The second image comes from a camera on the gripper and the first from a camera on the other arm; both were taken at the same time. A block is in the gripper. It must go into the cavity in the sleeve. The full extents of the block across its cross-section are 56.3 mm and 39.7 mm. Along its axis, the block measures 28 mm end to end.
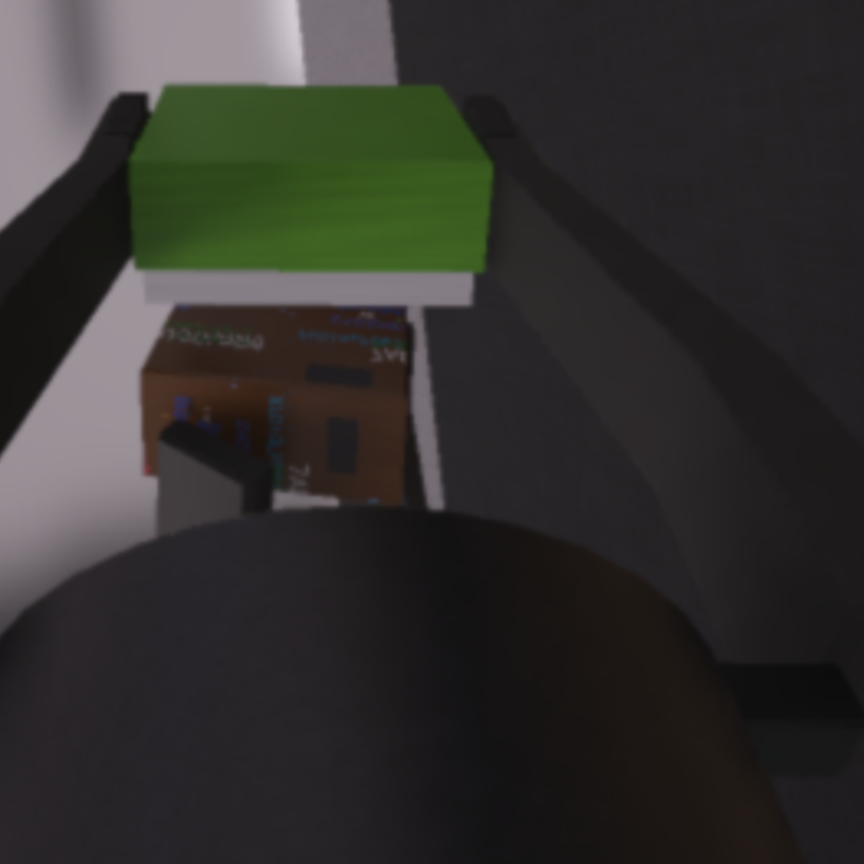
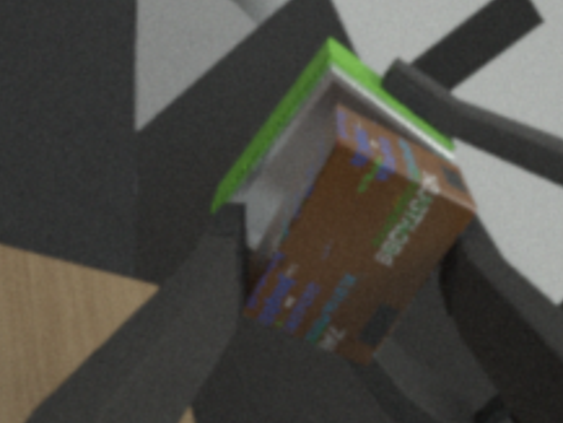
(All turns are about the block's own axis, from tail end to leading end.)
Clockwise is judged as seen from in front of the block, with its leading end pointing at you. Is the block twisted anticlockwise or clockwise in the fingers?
Anticlockwise
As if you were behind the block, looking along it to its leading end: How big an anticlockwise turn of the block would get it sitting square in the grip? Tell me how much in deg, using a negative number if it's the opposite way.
27
